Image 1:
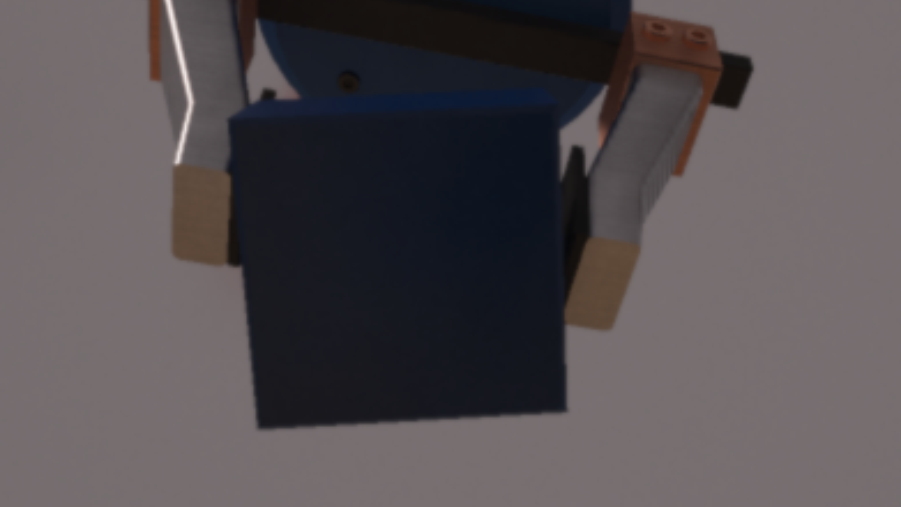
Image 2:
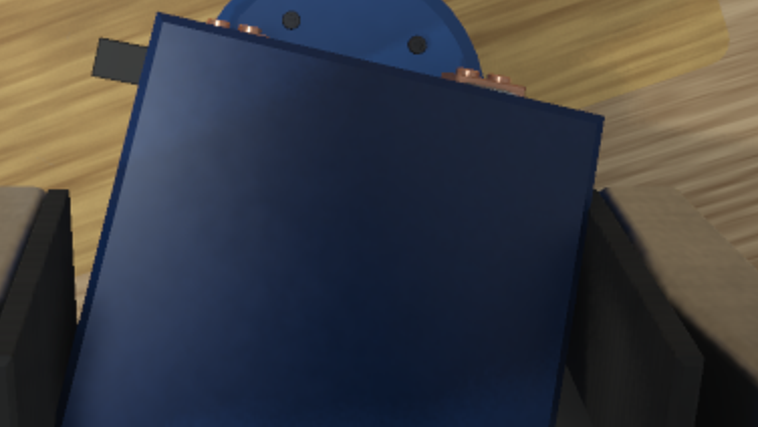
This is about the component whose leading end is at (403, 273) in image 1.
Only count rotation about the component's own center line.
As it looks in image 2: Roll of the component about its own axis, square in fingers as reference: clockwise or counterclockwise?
Clockwise

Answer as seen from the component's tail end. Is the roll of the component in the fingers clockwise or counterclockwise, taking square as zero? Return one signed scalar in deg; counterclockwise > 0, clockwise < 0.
-13
